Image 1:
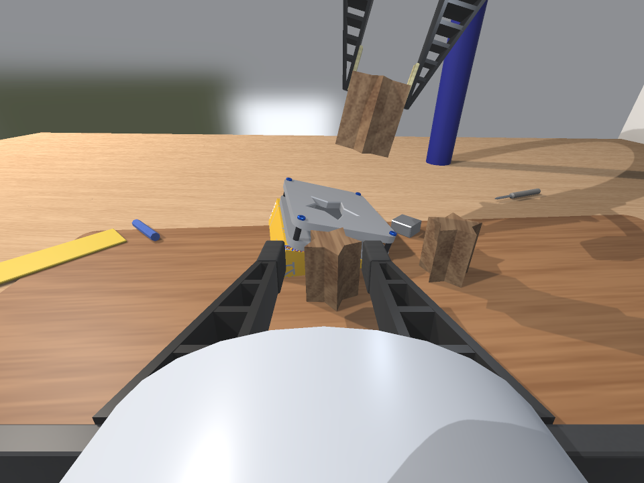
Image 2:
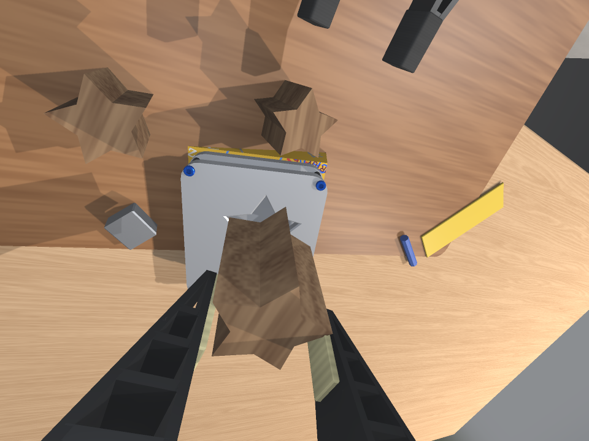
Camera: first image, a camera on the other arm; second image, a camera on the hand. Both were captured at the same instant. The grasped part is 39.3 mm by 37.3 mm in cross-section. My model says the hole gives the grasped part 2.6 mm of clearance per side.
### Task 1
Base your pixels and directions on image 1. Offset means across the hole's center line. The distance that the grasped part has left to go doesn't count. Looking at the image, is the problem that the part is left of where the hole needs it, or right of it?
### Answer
It's right of it.

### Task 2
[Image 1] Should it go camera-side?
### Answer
No.

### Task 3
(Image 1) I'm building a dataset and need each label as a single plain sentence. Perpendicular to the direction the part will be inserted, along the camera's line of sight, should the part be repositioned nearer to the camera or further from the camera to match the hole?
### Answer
It should be repositioned further from the camera.

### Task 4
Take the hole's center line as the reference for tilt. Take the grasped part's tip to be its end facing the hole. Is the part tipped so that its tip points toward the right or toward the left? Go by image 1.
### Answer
Its tip points toward the right.

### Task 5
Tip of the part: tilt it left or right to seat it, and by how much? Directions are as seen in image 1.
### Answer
Left by 2°
